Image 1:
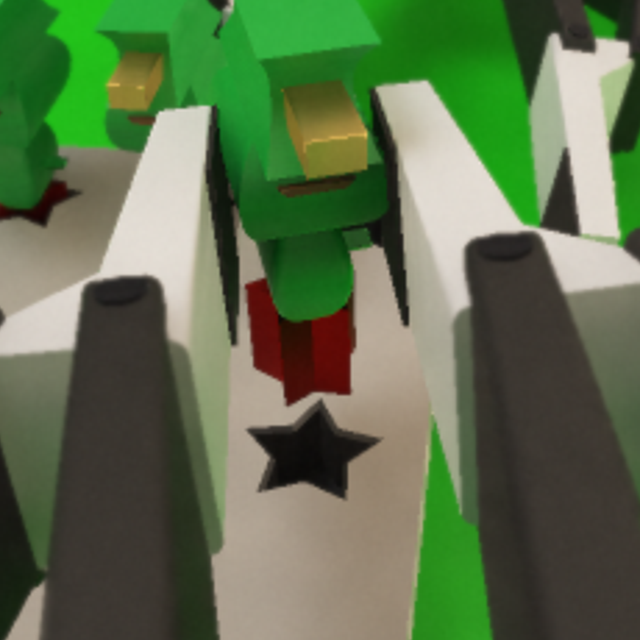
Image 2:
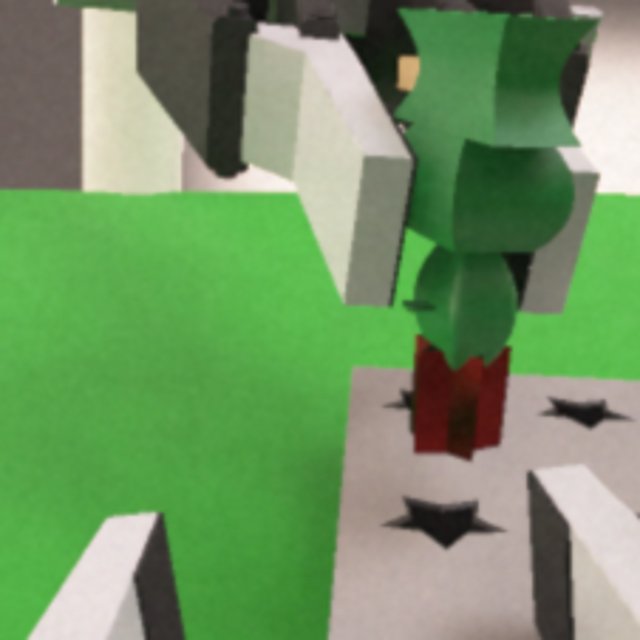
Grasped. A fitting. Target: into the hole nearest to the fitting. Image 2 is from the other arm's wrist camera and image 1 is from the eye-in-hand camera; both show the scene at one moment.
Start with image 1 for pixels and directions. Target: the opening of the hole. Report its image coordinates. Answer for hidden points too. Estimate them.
x=310, y=450
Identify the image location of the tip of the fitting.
x=308, y=372
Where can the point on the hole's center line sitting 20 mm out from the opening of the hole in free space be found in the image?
x=304, y=358
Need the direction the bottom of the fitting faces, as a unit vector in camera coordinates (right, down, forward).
[0.04, 0.83, 0.56]
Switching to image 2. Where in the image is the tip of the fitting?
x=451, y=445
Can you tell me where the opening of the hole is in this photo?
x=443, y=520
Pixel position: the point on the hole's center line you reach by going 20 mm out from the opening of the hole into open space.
x=453, y=408
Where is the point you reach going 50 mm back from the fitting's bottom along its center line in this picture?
x=481, y=114
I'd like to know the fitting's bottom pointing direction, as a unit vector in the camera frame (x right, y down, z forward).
[-0.05, 0.89, 0.45]
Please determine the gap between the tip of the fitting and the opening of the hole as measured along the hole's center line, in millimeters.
15 mm
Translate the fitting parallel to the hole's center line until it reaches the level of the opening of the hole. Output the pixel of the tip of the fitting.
x=443, y=526
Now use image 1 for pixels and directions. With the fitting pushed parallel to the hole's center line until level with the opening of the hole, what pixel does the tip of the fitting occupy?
x=313, y=438
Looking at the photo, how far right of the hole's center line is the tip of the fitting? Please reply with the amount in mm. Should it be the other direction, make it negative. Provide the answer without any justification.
1
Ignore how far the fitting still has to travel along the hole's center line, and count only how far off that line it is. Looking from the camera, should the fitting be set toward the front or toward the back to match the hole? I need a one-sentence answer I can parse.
It should be set toward the front.
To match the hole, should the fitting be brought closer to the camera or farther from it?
Closer
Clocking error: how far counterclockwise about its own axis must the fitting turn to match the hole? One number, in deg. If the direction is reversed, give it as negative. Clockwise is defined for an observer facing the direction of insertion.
-20.7
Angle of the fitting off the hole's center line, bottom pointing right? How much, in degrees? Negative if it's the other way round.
0.0
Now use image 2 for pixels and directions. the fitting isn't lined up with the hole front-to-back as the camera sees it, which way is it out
forward, toward the camera
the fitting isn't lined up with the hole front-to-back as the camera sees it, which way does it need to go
back, away from the camera
